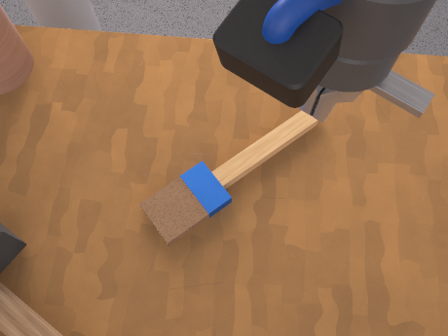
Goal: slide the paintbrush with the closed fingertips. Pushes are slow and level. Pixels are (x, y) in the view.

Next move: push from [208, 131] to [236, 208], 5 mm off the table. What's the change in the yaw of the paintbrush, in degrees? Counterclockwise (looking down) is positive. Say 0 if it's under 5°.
-23
